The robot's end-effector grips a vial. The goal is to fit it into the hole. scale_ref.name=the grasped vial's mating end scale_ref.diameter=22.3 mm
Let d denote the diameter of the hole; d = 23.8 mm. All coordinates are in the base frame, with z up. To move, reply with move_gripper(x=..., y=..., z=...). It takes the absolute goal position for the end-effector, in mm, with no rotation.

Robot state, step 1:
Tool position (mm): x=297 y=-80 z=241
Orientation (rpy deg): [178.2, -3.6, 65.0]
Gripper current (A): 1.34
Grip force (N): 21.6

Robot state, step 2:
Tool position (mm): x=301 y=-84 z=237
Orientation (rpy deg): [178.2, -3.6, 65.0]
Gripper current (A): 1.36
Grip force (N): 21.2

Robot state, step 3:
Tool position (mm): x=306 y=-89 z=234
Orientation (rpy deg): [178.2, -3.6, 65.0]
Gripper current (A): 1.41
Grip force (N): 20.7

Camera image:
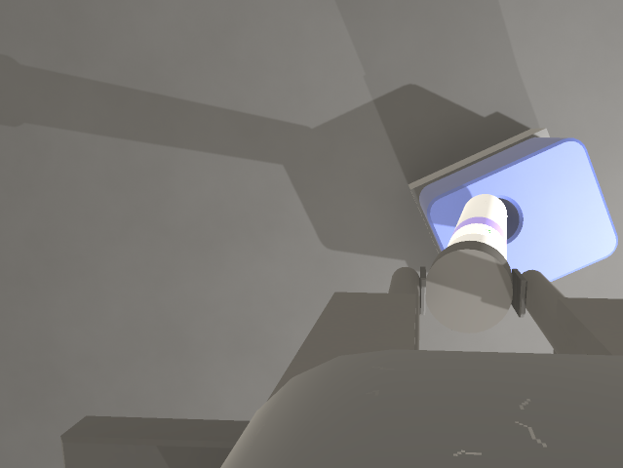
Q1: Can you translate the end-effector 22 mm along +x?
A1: move_gripper(x=328, y=-89, z=234)
